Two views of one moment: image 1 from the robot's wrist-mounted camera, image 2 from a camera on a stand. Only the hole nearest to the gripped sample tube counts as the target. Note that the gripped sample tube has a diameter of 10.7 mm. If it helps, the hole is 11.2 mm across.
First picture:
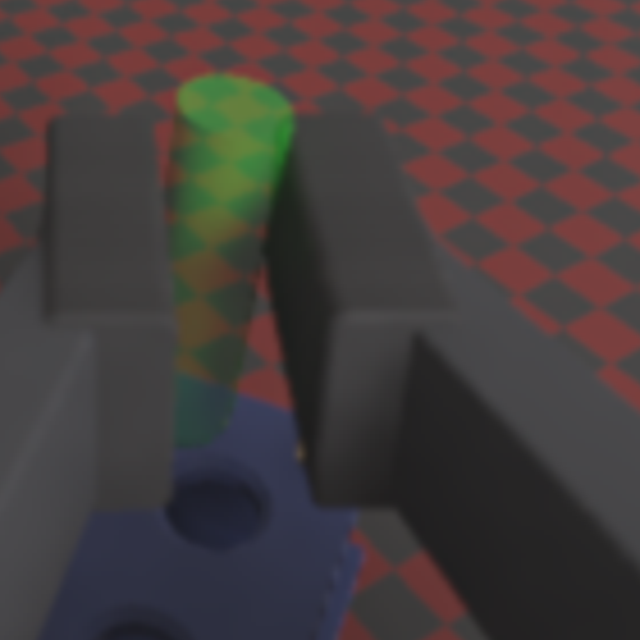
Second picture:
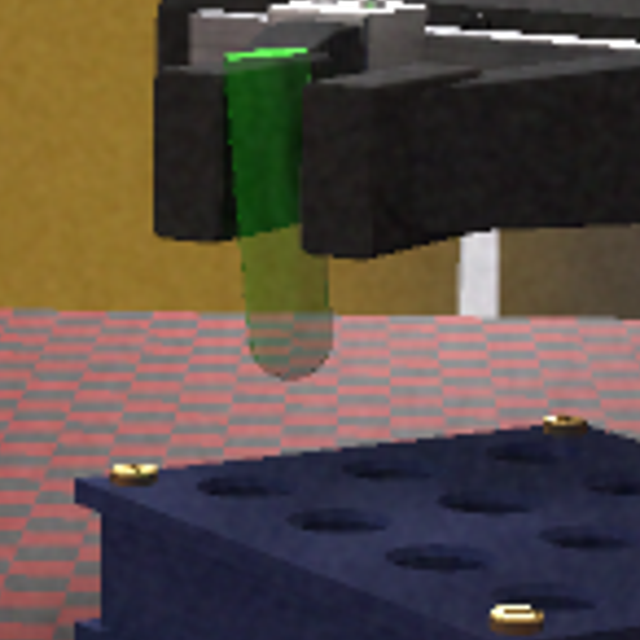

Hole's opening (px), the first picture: [212, 500]
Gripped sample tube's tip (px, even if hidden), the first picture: [177, 431]
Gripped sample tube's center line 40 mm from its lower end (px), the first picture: [232, 118]
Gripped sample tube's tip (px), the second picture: [293, 378]
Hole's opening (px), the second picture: [248, 486]
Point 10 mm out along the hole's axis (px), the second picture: [249, 409]
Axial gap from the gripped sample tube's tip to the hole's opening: 14.1 mm
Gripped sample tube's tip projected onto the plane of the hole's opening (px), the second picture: [292, 487]
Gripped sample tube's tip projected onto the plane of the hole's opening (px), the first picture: [173, 522]
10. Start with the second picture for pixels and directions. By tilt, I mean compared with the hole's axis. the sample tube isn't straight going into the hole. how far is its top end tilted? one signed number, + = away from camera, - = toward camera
+2.1°
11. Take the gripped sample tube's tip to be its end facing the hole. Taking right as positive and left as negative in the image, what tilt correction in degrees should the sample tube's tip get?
-5.6°
